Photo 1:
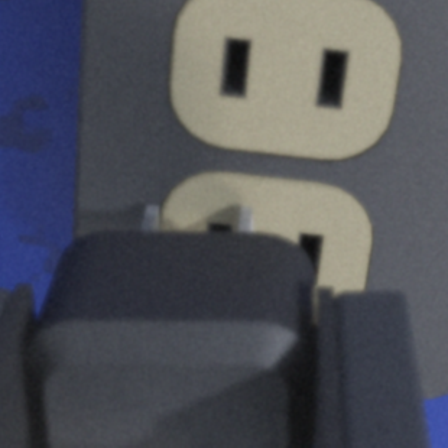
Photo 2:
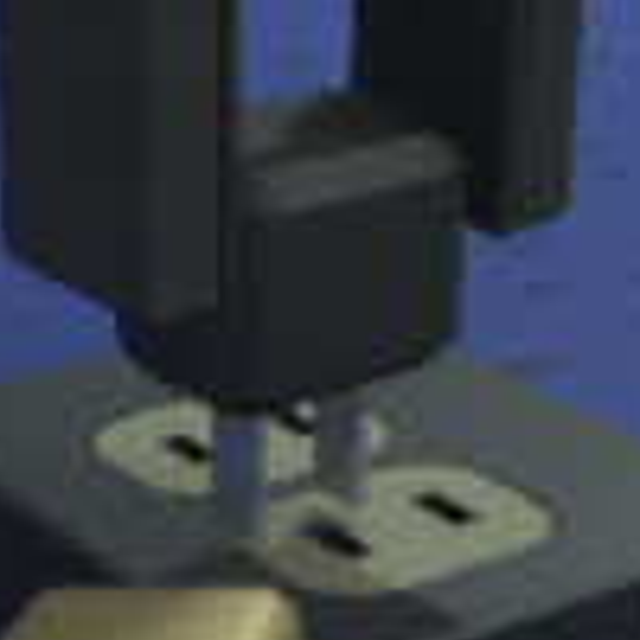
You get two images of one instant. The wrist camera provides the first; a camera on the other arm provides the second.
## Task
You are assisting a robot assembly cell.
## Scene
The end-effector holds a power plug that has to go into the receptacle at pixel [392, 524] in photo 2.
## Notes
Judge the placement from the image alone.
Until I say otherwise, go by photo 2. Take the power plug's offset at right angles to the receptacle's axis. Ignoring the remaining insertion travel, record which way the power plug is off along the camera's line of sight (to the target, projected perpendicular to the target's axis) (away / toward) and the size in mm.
Toward, 1 mm

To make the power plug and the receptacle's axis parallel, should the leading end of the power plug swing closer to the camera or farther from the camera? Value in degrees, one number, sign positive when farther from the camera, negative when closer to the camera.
-1

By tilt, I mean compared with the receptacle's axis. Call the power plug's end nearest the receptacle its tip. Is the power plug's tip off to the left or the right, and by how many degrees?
The left, 2°

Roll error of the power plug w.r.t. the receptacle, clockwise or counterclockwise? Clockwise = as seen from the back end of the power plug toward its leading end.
Counterclockwise

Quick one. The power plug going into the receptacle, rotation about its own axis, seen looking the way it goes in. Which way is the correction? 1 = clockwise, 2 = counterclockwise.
1
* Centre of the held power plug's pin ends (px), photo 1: (200, 224)
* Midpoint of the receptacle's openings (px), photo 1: (262, 254)
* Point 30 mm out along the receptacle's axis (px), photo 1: (247, 395)
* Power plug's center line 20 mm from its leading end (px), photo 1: (185, 314)
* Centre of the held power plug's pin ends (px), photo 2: (289, 516)
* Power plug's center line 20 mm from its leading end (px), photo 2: (291, 322)
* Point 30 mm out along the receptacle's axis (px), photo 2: (388, 230)
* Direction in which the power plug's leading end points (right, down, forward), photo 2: [-0.06, 0.87, 0.48]
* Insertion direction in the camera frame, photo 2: [-0.02, 0.88, 0.48]
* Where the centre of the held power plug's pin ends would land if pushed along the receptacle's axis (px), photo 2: (290, 531)
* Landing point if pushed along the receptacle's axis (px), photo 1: (201, 218)
